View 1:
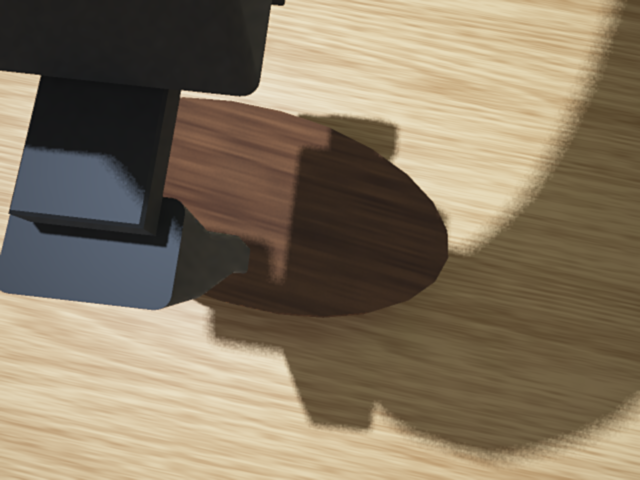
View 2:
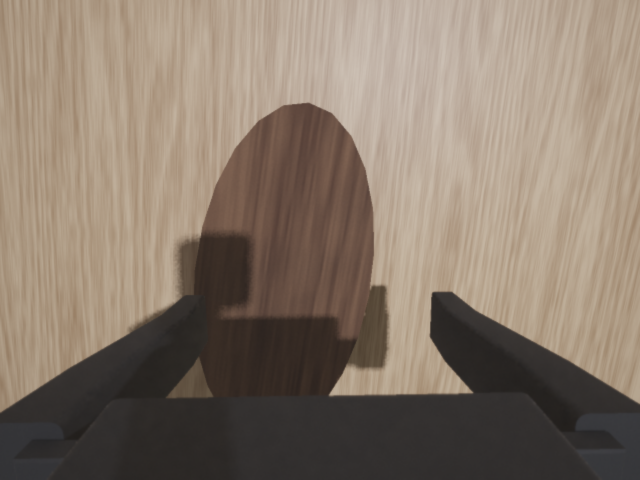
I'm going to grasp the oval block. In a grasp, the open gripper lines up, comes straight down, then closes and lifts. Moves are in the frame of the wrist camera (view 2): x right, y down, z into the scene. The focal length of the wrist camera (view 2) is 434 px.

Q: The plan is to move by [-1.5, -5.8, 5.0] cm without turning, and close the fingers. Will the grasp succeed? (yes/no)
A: yes

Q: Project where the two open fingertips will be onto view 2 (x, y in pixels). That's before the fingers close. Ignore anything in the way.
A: [203, 185] and [375, 183]

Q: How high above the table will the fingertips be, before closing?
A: 1.5 cm

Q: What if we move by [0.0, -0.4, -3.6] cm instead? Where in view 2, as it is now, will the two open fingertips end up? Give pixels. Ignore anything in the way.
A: [175, 327] and [460, 323]

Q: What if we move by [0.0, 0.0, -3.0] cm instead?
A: [181, 336] and [454, 332]

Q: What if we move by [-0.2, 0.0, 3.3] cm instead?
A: [221, 305] and [408, 303]

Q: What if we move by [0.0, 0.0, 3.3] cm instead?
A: [225, 305] and [412, 303]
